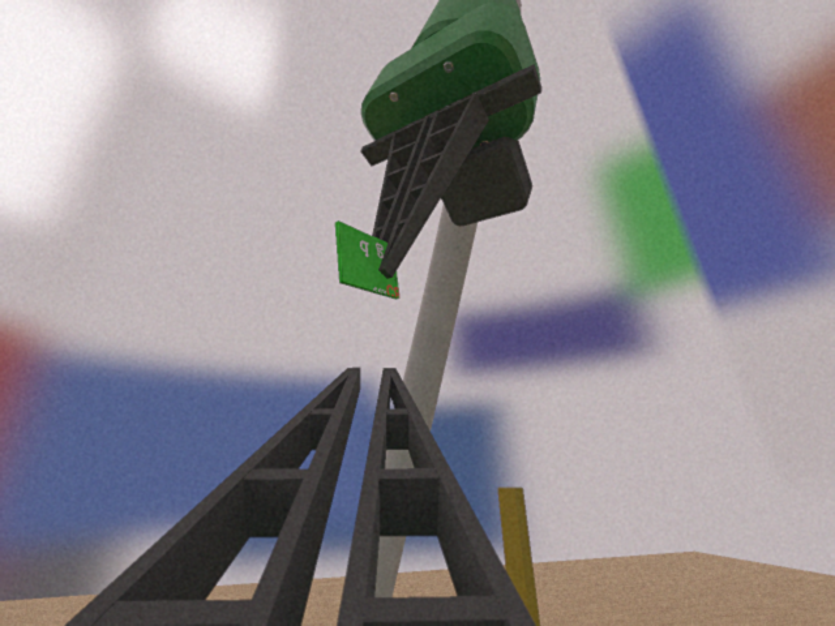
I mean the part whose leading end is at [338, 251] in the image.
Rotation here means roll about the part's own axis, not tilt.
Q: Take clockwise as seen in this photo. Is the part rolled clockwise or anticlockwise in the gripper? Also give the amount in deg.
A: 9 degrees anticlockwise
